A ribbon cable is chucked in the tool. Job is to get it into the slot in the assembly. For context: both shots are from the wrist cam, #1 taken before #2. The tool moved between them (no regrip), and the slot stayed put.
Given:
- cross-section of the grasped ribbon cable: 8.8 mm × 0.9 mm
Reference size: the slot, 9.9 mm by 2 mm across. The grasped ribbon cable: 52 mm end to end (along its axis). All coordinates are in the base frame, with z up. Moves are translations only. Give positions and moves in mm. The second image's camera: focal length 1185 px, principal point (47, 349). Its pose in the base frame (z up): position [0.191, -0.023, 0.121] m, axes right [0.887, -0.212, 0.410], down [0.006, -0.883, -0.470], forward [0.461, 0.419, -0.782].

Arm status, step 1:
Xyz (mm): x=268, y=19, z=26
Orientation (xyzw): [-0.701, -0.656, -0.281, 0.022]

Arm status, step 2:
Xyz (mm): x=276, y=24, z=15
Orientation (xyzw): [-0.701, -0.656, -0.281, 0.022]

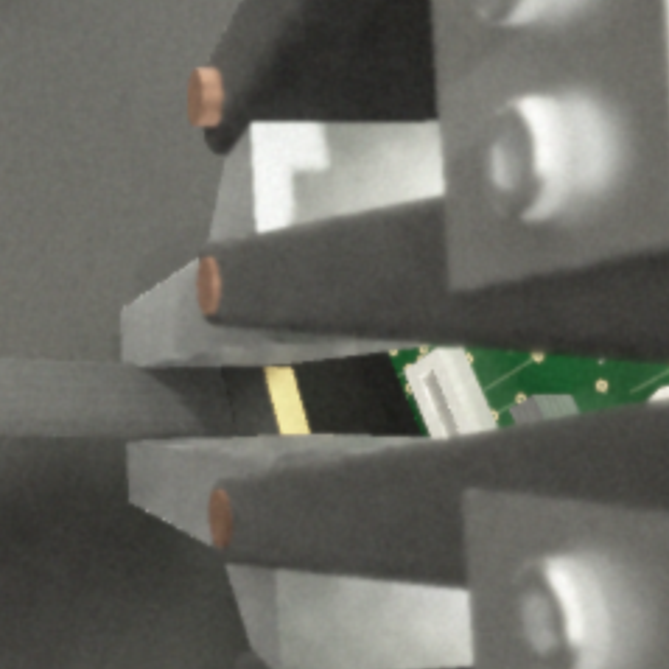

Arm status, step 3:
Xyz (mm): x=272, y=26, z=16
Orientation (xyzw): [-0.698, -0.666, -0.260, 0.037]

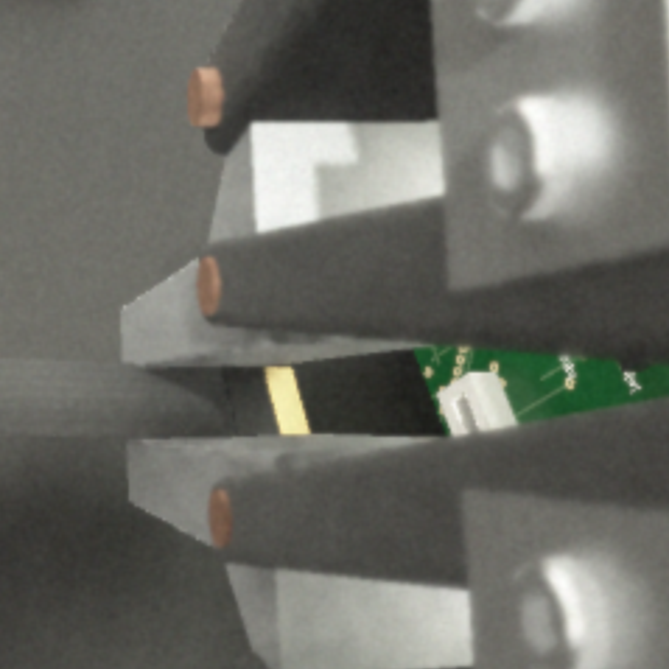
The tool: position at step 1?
x=268, y=19, z=26
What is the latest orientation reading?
[-0.698, -0.666, -0.260, 0.037]
